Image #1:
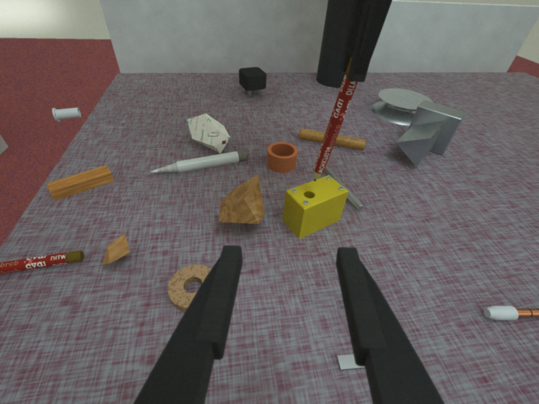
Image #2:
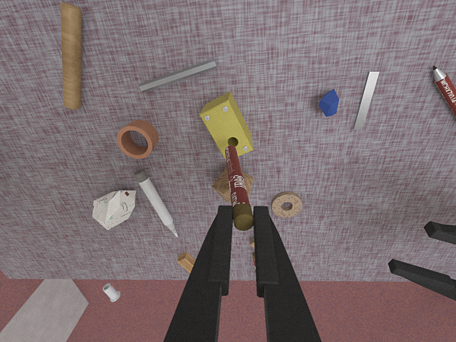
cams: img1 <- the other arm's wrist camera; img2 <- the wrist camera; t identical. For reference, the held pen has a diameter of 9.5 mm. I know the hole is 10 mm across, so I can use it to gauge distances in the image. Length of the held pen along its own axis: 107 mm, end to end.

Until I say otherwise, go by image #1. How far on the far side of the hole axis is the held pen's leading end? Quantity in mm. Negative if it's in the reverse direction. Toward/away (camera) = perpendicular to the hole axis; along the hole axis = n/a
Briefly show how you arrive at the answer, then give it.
Image #1: leading end at (314, 181), hole at (309, 194)
Image #2: leading end at (229, 145), hole at (232, 142)
Let g be the gap along the axis, d the offset away from image #1's camera, and s the offset to the right in image #1
s ≈ 2.3 mm
In image #1 it looks 12.3 mm out along the axis: 0.77 g + 0.64 d = 12.3
In image #2 it looks -2.5 mm across the axis (right is positive): -0.98 d + 0.21 s = -2.5
Solving: g = 13.4 mm, d = 3.0 mm
Final answer: 3.0

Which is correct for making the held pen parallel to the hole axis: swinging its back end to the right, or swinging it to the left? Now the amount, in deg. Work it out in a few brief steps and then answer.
Leading end at (314, 181)
50 mm back along its center line: (331, 134)
If it were straight, that would be at (324, 130)
The difference has a component of 7.2 px to the right
At about 1.31 px/mm, that's 7.2 / 1.31 = 5.5 mm
Its back end leans asin(5.5 / 50) = 6° that way, so its leading end points to the left
Final answer: 6° left

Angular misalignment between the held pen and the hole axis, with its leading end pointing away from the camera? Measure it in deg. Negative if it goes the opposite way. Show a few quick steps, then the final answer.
If it were straight, the held pen would be seen about 53° from end-on
It's seen about 48° from end-on
Its back end leans 53 - 48 = 5° nearer to the camera, so its leading end points further from the camera
Final answer: 5
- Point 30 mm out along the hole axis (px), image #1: (314, 167)
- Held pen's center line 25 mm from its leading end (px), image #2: (231, 155)
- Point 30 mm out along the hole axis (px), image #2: (231, 156)
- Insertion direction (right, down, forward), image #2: [0.06, -0.51, 0.86]
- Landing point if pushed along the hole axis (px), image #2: (230, 139)
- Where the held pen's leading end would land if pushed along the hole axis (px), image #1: (312, 192)

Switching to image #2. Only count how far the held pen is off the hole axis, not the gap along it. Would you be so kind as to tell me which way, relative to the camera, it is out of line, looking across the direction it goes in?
Toward the camera
